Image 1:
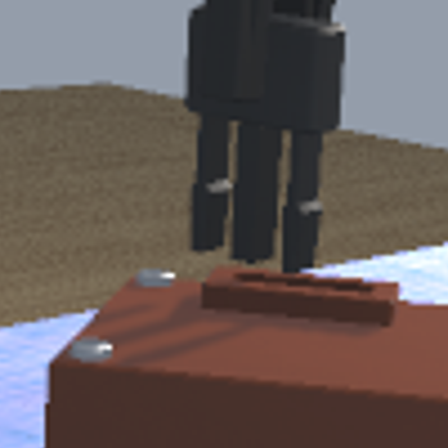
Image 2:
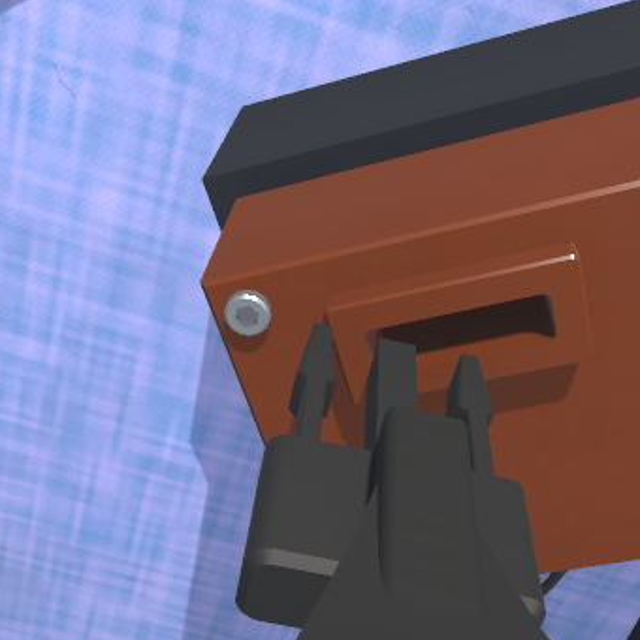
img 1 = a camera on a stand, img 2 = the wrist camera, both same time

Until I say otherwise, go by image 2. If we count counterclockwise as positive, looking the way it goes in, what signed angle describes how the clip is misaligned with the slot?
-28°

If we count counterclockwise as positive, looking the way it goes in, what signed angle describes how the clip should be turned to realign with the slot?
28°

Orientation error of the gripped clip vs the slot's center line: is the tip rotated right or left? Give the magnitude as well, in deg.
0°

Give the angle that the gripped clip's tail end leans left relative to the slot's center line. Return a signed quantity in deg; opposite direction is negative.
0

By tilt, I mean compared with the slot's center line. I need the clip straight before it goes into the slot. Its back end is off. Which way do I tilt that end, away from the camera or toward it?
Toward the camera.

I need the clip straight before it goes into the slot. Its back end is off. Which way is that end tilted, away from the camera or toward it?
Away from the camera.

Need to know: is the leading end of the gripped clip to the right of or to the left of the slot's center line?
Left

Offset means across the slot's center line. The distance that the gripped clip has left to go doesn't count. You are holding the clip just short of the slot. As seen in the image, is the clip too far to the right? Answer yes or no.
No

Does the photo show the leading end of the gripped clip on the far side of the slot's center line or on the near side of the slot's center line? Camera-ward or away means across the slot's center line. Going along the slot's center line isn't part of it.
Far side

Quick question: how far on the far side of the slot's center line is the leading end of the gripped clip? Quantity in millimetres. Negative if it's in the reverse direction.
1.5
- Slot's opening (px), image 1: (302, 282)
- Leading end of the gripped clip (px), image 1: (252, 259)
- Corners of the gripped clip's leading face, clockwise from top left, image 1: (190, 250), (213, 244), (314, 268), (292, 275)
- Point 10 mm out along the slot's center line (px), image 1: (306, 227)
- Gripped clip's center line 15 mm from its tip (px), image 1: (257, 177)
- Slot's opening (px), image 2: (459, 336)
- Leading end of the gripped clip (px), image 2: (391, 360)
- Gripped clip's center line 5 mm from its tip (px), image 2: (390, 382)
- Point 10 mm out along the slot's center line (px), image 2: (463, 375)
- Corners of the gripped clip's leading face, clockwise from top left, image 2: (314, 321), (479, 357), (463, 398), (304, 364)
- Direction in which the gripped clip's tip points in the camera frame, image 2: [0.05, -0.59, 0.80]
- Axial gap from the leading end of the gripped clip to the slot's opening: 3.3 mm
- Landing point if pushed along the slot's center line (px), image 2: (391, 348)
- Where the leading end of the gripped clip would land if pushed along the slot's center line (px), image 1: (250, 277)

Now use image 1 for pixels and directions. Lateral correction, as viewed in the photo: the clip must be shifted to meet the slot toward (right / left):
Right

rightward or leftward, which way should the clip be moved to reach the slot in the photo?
rightward
